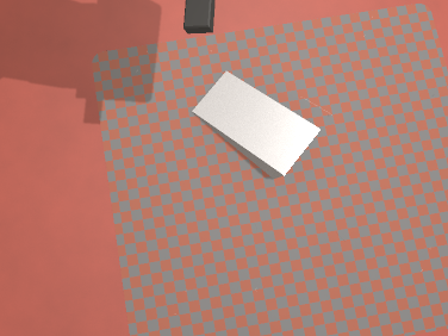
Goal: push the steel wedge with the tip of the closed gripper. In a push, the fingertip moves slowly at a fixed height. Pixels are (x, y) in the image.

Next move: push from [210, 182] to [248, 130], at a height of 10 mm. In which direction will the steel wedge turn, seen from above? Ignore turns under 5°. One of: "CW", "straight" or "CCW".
CW
